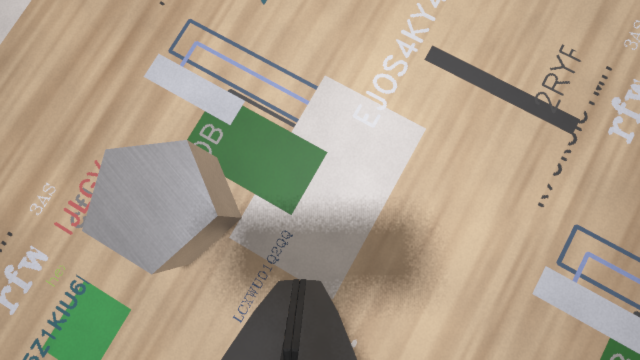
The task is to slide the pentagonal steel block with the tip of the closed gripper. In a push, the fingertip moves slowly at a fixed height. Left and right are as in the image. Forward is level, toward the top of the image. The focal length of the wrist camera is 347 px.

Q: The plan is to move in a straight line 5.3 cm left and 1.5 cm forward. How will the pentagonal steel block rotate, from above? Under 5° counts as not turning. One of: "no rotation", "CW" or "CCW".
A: CW
